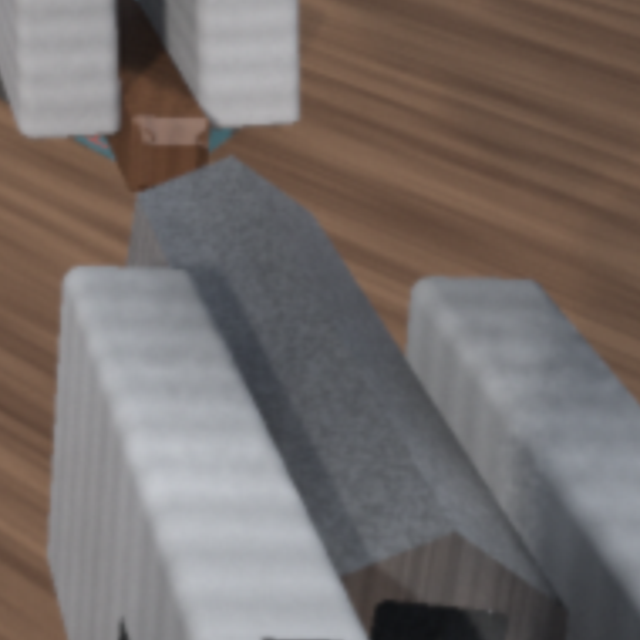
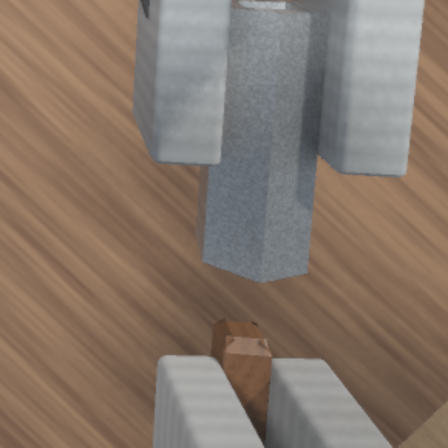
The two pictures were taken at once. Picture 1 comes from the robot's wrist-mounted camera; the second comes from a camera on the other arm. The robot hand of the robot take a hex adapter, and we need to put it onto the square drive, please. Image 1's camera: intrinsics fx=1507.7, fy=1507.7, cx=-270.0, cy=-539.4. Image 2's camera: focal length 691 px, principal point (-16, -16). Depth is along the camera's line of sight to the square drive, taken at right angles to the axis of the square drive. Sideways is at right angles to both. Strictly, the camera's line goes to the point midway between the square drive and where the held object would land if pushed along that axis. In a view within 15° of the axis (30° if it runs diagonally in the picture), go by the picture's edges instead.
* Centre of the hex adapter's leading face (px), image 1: (216, 249)
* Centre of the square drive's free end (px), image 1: (174, 165)
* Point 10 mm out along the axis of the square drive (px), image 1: (214, 242)
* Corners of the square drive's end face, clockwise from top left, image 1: (143, 133), (208, 135), (204, 197), (139, 195)
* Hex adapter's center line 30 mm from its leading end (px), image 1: (398, 601)
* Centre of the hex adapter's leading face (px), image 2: (248, 255)
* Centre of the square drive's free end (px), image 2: (242, 329)
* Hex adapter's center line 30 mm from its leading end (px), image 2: (265, 35)
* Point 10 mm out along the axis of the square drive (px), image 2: (247, 260)
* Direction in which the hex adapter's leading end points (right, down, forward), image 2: [-0.03, 0.99, 0.12]
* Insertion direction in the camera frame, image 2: [-0.03, 0.99, 0.12]
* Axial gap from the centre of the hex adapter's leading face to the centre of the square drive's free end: 11 mm
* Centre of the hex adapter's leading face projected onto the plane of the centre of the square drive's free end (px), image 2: (242, 328)
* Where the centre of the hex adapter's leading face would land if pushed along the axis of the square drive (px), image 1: (173, 167)

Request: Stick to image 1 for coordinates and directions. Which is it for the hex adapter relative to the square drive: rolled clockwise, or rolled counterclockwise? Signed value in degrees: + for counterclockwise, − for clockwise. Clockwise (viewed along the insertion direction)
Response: -4.8

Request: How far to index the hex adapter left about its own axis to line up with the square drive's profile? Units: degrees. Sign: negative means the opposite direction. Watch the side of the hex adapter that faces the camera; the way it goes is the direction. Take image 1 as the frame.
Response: 4.8

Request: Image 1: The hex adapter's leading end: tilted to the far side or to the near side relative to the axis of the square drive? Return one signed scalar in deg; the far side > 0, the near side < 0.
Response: 0.0

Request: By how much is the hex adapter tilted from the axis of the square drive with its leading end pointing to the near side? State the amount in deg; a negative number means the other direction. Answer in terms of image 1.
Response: 0.0

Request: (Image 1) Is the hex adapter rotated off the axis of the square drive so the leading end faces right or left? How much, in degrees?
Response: 0.0°

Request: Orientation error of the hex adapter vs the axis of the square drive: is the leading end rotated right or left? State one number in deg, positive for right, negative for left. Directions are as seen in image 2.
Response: 0.0
